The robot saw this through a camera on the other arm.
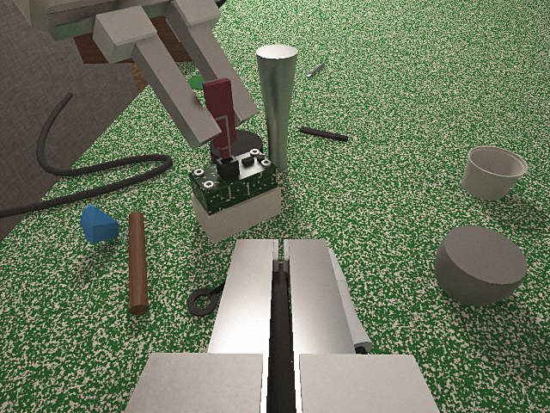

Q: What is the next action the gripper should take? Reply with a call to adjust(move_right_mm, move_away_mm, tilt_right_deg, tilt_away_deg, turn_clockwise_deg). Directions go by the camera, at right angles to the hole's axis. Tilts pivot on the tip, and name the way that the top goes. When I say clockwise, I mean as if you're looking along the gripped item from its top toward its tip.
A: adjust(0.0, 0.1, 0, 0, 0)

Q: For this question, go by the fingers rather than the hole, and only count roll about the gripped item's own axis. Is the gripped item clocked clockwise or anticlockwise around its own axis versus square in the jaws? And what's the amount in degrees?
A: Unclear from this view: probably between 30° clockwise and 6° anticlockwise. I'd look again from closer, or from another side.
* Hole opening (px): (226, 159)
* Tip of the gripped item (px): (226, 156)
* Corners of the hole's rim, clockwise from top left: (219, 160), (230, 156), (233, 159), (223, 163)
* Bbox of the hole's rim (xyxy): [219, 156, 233, 163]
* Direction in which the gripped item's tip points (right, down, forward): [0.01, 0.72, 0.69]
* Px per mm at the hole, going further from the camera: 0.9
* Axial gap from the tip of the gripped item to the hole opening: 3 mm
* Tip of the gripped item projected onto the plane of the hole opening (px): (226, 160)
